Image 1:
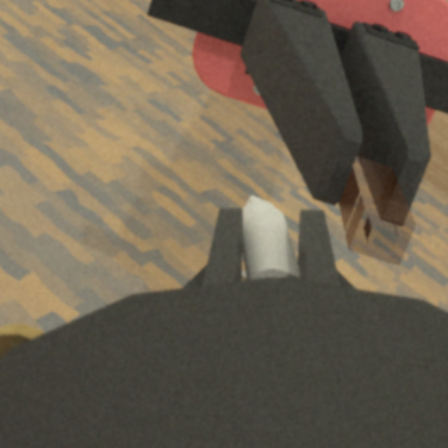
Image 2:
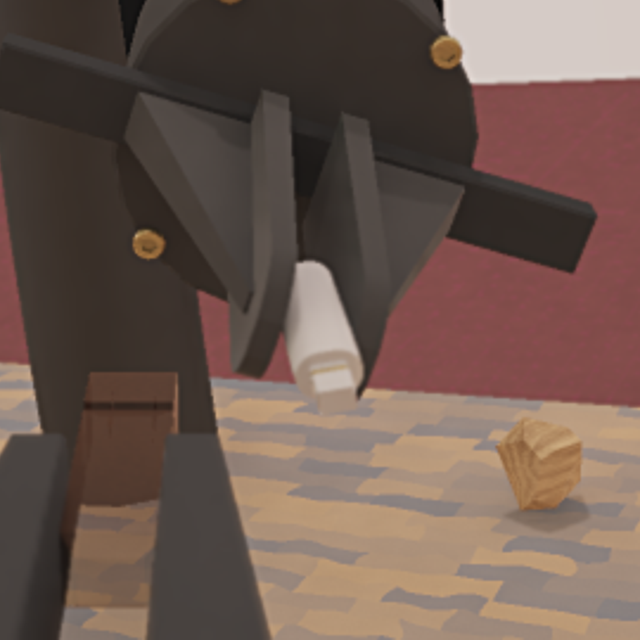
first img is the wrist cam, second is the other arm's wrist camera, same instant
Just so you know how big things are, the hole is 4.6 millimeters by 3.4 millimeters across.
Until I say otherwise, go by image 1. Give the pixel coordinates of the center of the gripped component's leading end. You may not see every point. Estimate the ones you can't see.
[258, 207]

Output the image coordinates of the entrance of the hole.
[382, 238]

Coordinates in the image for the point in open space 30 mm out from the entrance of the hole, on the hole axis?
[413, 337]

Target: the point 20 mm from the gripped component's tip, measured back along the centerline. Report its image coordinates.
[271, 266]

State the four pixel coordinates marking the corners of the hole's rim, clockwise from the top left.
[373, 225], [399, 233], [391, 251], [366, 243]

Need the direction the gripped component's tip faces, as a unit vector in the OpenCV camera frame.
[-0.11, -0.27, 0.96]

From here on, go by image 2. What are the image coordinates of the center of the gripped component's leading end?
[337, 400]

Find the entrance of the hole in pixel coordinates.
[134, 403]

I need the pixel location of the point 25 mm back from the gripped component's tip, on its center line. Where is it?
[303, 291]

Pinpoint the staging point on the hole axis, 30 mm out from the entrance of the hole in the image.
[151, 275]

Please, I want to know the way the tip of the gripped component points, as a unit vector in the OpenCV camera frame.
[0.11, 0.33, -0.94]

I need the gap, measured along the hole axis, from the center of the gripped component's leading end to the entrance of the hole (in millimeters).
1.5 mm

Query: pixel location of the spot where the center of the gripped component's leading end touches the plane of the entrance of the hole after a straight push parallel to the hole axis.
[338, 408]

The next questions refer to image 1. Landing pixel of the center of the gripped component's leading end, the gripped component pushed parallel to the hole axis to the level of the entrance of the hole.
[258, 203]

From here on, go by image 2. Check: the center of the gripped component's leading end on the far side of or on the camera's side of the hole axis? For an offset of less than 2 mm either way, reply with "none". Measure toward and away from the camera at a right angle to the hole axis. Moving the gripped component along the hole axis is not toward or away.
none

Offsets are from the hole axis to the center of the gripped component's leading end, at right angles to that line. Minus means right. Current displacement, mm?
-21.4 mm

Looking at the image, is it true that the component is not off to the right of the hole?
No

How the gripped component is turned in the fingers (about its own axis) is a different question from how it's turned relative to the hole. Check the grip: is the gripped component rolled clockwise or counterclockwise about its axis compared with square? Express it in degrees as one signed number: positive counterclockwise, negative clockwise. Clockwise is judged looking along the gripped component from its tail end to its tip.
-25

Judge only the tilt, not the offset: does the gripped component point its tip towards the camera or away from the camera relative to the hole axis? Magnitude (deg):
Away, 1 degree

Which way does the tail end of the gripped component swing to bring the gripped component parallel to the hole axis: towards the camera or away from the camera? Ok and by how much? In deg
Away, 1 degree

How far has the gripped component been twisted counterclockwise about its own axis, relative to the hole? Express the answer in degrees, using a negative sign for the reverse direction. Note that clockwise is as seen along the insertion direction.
-8

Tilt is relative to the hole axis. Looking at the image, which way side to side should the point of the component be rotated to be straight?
Left

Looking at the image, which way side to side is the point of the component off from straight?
Right

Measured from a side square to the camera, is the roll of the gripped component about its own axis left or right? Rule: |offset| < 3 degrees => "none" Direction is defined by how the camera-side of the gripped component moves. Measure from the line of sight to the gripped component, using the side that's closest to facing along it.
Right

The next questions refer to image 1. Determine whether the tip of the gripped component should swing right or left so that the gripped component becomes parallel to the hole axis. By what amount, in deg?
Right, 6 degrees

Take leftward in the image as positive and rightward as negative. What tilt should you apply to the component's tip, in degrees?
-6°
